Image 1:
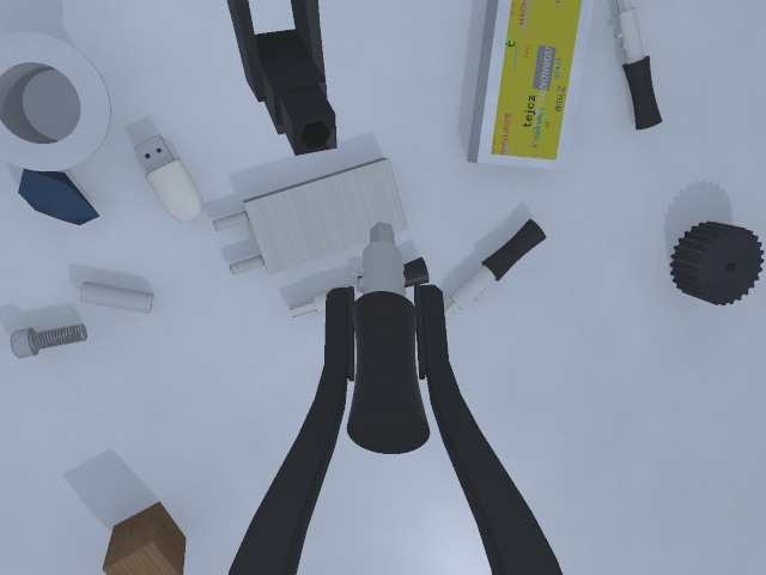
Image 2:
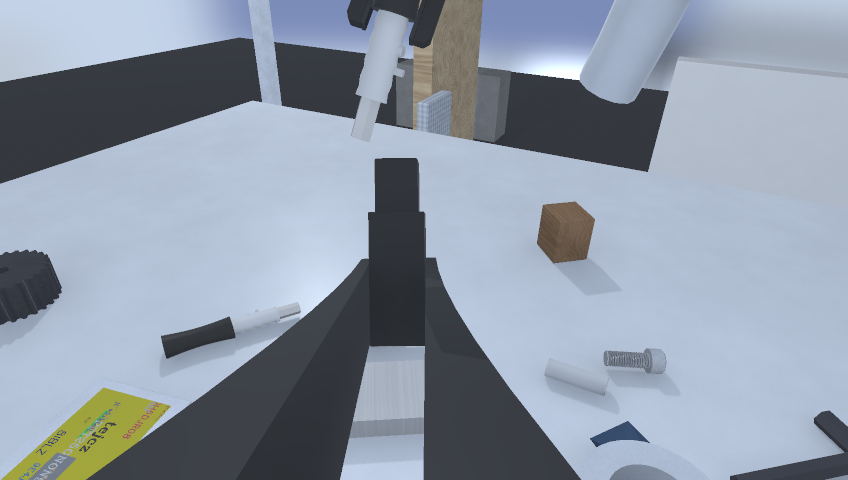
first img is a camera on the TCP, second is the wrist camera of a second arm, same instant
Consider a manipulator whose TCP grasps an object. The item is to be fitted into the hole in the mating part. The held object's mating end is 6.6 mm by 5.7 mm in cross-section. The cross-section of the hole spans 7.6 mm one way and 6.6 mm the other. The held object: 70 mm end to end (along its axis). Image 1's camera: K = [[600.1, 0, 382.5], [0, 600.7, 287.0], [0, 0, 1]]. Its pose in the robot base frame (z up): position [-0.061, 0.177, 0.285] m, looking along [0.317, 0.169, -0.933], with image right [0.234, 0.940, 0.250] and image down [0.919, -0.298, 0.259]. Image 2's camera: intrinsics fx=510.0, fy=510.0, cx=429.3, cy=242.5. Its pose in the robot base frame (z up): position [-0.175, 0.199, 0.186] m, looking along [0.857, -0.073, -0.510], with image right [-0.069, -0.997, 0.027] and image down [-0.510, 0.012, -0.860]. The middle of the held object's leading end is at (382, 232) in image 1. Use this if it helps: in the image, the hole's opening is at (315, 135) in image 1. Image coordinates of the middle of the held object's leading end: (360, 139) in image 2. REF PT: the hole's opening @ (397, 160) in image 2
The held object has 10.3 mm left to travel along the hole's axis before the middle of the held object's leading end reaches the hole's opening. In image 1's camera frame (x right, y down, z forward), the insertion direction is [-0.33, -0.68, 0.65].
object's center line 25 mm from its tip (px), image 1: (383, 283)
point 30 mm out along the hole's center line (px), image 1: (353, 211)
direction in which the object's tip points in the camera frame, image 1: [-0.02, -0.55, 0.84]
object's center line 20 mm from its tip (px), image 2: (378, 72)
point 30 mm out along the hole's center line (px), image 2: (396, 41)
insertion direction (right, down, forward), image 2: [0.01, 1.00, 0.02]
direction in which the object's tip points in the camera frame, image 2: [-0.30, 0.92, 0.25]
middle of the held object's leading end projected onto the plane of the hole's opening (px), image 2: (360, 173)
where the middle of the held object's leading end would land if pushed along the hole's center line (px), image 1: (369, 208)

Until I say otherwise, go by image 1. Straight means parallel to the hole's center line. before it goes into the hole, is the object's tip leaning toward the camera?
no

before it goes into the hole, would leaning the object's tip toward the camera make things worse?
no

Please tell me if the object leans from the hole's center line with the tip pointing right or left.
right

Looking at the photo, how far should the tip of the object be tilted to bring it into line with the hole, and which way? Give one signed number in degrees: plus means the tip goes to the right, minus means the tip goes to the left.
-12.3°

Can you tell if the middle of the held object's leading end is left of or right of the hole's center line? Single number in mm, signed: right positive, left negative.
4

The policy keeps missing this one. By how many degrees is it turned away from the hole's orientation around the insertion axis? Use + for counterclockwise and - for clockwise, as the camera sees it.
-15.4°

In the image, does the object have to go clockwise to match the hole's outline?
No.

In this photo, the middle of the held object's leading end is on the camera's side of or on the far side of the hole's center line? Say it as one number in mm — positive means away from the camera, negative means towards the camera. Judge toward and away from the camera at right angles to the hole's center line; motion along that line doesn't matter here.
28

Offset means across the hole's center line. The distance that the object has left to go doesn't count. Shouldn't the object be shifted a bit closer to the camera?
Yes

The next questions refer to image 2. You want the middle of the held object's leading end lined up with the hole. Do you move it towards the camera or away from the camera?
towards

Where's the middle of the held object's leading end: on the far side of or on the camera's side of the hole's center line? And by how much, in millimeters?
far side, 27 mm
